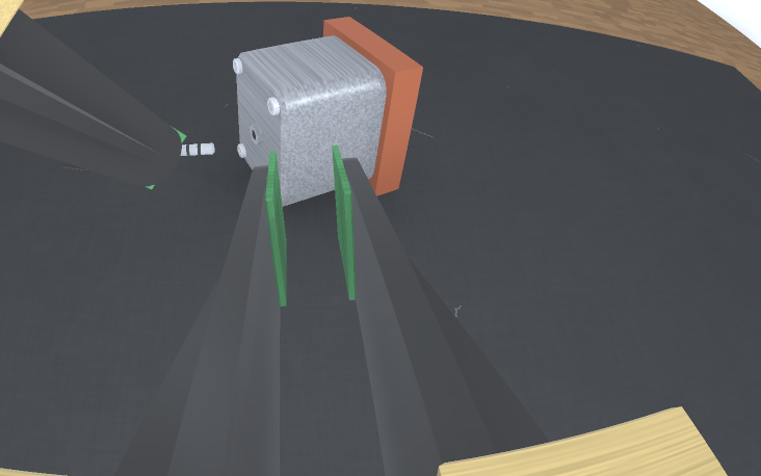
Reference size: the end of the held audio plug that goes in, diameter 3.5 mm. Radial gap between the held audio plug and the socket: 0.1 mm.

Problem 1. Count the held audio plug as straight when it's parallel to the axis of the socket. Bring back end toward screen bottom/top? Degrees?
Toward screen bottom, 12°

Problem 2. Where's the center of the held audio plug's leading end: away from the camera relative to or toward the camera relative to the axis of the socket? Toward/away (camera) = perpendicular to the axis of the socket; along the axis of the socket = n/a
Toward

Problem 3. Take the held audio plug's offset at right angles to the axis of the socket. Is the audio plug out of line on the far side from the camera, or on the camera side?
On the camera side, 19 mm.

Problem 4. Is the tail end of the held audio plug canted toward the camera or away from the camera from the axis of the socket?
Away

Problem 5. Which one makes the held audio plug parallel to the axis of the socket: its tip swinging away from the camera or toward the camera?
Away
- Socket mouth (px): (253, 134)
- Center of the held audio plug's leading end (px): (214, 148)
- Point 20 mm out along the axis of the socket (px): (201, 149)
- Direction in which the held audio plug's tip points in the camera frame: [0.99, -0.06, 0.10]

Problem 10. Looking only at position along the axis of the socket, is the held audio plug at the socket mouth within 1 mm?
No
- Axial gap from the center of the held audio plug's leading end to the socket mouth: 20 mm
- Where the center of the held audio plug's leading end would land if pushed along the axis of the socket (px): (272, 132)
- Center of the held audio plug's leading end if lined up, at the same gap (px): (201, 149)
